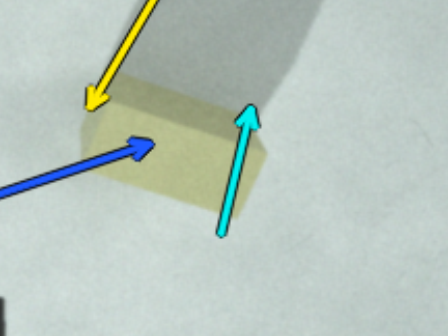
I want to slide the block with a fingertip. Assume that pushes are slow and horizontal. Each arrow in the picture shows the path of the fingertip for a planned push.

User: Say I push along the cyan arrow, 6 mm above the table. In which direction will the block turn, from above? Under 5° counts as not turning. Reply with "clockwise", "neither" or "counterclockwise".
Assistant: counterclockwise
